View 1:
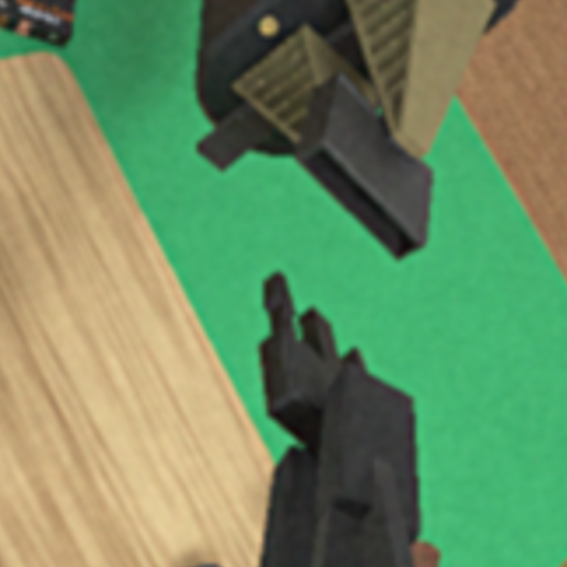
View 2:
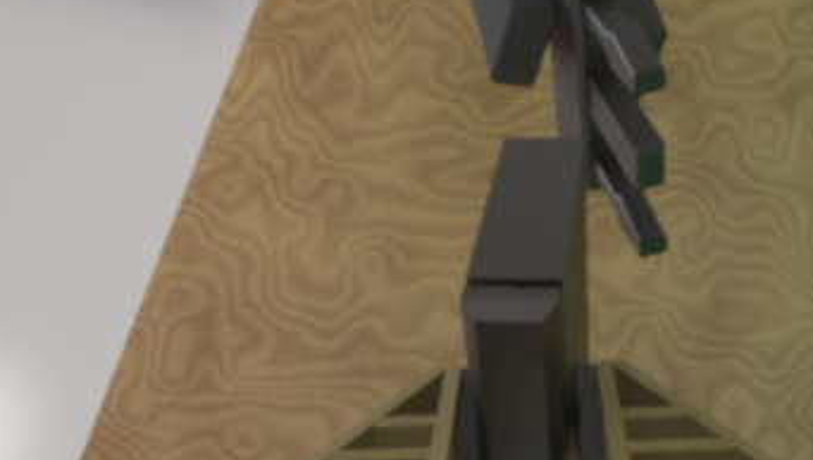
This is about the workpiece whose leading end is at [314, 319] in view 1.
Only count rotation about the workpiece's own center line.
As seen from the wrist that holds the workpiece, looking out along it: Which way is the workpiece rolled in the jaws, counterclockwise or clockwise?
Clockwise
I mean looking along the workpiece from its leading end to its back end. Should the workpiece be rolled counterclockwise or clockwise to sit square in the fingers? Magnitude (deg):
21° clockwise
